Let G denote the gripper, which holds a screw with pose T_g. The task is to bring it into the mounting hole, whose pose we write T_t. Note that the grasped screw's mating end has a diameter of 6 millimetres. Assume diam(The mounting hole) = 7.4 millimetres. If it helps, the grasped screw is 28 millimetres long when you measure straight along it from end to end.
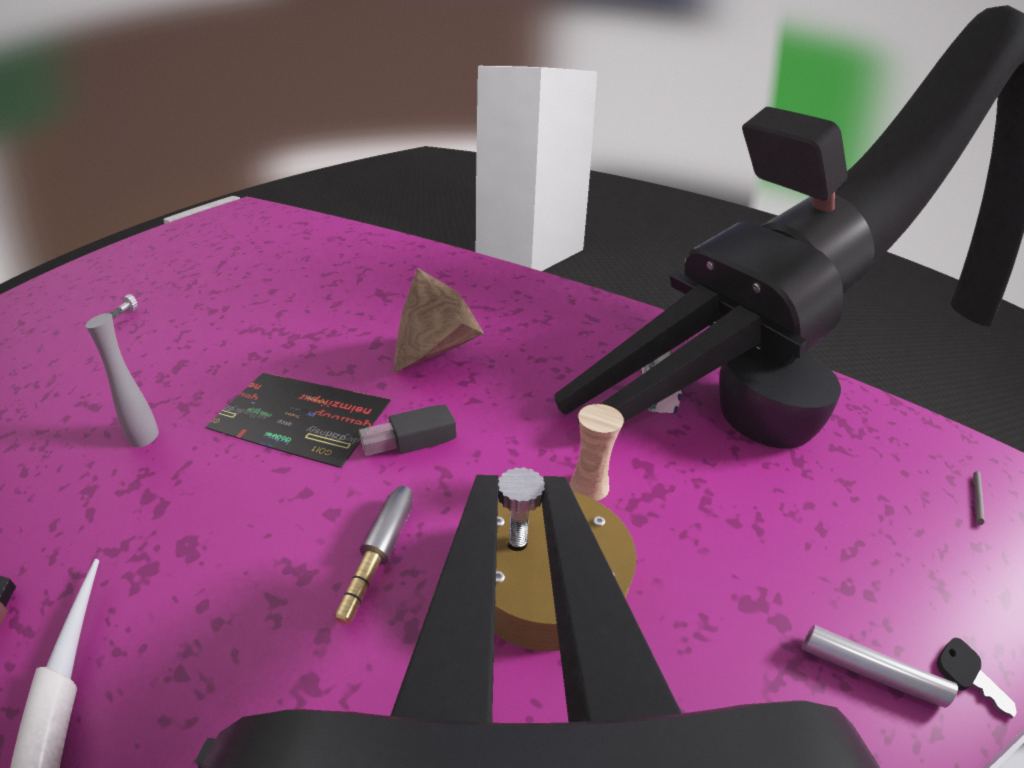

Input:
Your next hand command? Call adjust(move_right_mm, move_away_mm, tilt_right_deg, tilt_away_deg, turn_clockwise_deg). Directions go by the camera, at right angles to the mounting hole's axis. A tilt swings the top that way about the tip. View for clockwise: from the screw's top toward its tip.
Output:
adjust(-0.3, 0.0, 0, 0, 0)
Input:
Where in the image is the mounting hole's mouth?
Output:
[516, 542]
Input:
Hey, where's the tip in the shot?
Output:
[517, 540]
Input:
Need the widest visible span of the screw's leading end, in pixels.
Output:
17 px
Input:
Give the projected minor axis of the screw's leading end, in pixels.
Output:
13 px
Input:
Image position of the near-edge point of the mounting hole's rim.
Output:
[516, 551]
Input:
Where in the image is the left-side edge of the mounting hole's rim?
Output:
[505, 541]
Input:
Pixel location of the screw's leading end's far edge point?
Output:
[518, 534]
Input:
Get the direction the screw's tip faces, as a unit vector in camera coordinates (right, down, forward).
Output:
[-0.03, 0.83, 0.55]
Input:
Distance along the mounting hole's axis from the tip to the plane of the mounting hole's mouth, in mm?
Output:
1.1 mm
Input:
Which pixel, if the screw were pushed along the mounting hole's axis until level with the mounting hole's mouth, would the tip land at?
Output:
[517, 542]
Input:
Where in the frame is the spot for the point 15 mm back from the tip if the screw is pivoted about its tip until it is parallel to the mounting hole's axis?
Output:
[519, 511]
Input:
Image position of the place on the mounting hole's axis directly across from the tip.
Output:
[516, 540]
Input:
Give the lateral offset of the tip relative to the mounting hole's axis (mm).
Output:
0.3 mm
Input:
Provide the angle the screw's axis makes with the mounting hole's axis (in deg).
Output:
0°
